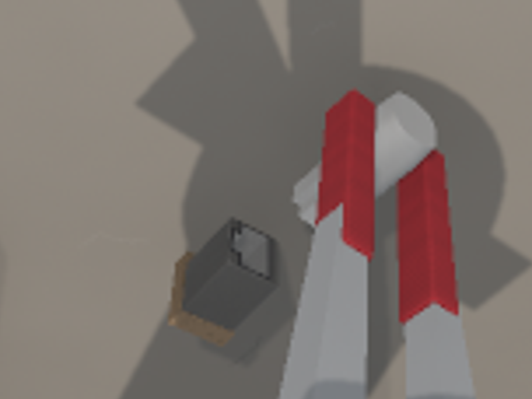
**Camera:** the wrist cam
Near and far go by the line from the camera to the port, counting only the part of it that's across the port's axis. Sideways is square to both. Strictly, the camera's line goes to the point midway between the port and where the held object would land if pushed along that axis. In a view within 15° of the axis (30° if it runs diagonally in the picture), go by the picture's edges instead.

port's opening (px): (254, 250)
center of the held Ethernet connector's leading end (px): (311, 206)
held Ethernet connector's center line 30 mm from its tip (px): (405, 128)
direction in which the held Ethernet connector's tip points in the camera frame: [-0.68, 0.63, 0.38]
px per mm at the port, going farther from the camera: 2.7
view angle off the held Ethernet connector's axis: 56°
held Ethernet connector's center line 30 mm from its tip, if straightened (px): (399, 117)
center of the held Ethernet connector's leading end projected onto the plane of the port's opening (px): (264, 255)
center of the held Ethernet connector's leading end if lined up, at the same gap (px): (302, 201)
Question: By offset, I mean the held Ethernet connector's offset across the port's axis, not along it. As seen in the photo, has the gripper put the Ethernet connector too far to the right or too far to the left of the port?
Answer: It has put it too far to the right.
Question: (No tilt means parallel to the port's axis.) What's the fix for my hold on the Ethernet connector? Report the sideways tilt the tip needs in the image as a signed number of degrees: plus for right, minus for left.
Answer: 5°
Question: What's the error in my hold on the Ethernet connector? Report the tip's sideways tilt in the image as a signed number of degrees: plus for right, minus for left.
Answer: -5°
